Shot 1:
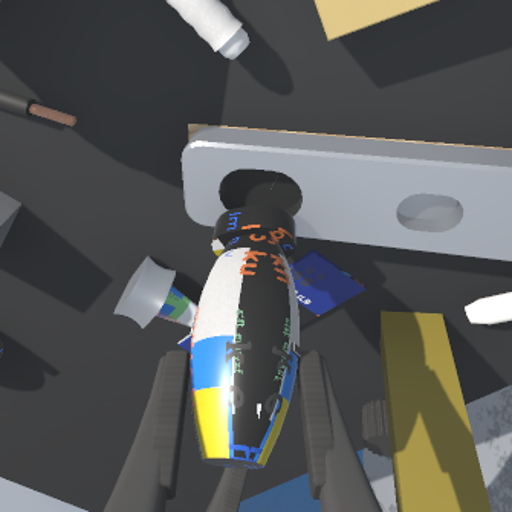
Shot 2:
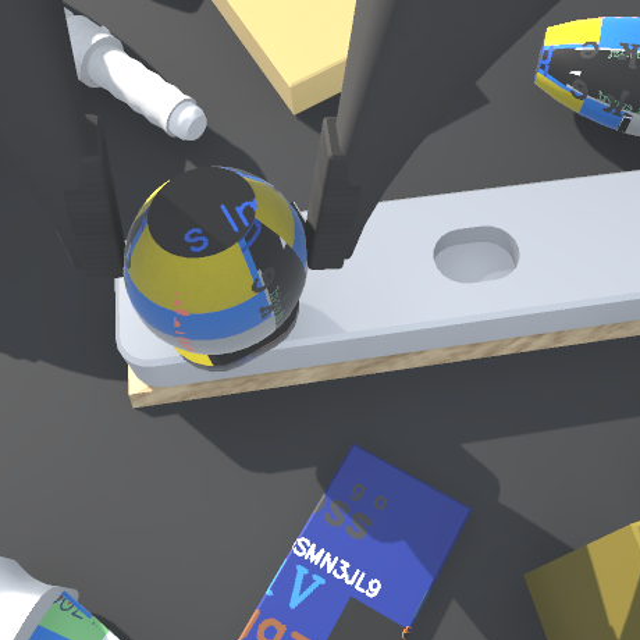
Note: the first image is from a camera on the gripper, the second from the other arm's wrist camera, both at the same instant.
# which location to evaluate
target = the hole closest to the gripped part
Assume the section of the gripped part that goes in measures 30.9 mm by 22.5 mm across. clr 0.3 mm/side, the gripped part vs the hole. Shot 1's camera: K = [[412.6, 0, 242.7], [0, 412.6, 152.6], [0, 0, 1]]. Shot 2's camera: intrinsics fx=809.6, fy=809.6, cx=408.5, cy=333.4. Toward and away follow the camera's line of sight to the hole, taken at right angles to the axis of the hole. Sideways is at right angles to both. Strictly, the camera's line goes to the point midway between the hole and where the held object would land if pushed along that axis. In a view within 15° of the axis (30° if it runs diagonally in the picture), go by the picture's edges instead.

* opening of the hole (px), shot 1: [260, 196]
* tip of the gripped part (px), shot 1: [255, 223]
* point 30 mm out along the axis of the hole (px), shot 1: [246, 251]
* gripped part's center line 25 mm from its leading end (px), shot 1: [249, 285]
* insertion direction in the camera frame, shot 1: [0.17, -0.48, 0.86]
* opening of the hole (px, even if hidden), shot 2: [238, 285]
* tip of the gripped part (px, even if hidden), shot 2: [235, 316]
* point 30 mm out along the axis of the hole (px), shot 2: [216, 215]
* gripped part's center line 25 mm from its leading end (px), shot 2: [227, 291]
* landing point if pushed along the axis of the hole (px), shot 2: [237, 323]
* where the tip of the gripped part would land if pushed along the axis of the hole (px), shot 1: [256, 218]

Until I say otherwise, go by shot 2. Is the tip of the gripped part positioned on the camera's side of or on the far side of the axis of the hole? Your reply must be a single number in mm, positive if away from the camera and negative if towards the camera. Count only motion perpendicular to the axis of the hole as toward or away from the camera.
-10

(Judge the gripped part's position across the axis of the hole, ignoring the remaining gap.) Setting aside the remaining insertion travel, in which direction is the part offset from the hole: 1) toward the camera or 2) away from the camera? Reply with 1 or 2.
1

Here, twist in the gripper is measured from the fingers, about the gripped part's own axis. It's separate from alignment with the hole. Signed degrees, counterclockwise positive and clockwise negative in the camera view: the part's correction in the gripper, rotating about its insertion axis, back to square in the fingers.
-25°

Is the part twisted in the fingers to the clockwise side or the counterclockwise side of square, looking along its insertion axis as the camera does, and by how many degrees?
the counterclockwise side, 25 degrees

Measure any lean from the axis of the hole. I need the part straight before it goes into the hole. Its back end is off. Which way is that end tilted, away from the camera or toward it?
Toward the camera.

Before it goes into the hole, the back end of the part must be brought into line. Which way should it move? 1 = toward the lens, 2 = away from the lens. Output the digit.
2

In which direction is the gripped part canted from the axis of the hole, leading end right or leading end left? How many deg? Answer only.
1 degree left

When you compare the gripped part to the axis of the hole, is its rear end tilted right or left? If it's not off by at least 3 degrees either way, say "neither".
neither

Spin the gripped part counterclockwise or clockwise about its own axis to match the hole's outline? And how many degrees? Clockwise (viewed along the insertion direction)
23 degrees clockwise

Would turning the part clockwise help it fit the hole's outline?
Yes.
